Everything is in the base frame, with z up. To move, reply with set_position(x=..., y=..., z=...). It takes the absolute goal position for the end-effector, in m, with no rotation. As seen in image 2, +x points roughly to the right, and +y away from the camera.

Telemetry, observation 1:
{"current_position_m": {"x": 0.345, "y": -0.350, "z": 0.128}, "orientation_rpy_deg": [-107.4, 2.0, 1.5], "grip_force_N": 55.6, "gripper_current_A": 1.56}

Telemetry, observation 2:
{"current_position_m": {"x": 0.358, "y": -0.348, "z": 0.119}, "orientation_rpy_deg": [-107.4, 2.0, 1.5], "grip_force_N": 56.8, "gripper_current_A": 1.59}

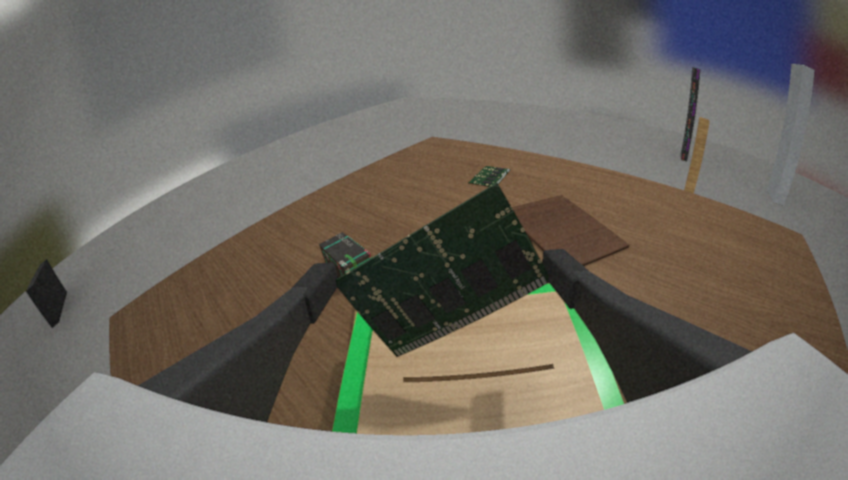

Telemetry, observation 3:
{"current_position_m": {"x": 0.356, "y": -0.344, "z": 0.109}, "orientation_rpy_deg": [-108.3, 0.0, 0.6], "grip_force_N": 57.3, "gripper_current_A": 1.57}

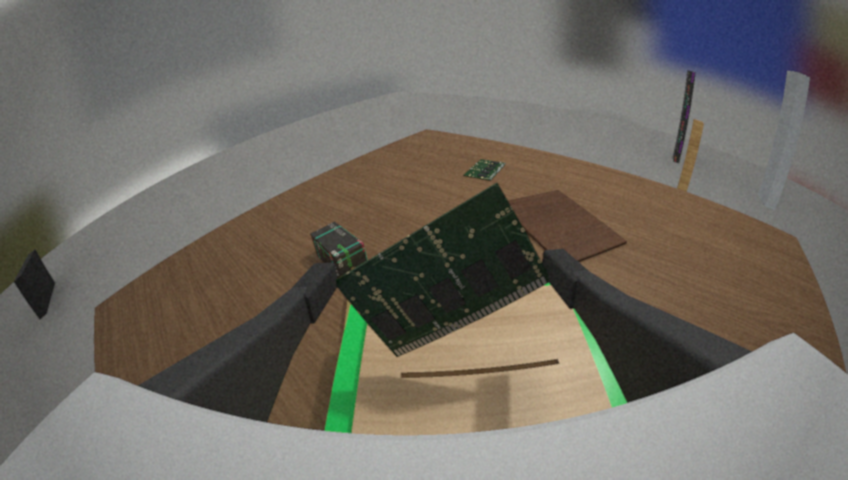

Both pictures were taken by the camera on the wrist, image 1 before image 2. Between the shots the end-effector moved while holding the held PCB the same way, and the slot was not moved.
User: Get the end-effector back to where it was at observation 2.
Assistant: set_position(x=0.358, y=-0.348, z=0.119)
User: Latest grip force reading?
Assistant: 57.3 N
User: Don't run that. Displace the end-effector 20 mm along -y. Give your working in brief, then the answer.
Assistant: Now at {"x": 0.356, "y": -0.344, "z": 0.109}
Move by {"x": 0.000, "y": -0.020, "z": 0.000}
x: 0.356 + 0.000 = 0.356
y: -0.344 - 0.020 = -0.364
z: 0.109 + 0.000 = 0.109
Final answer: set_position(x=0.356, y=-0.364, z=0.109)
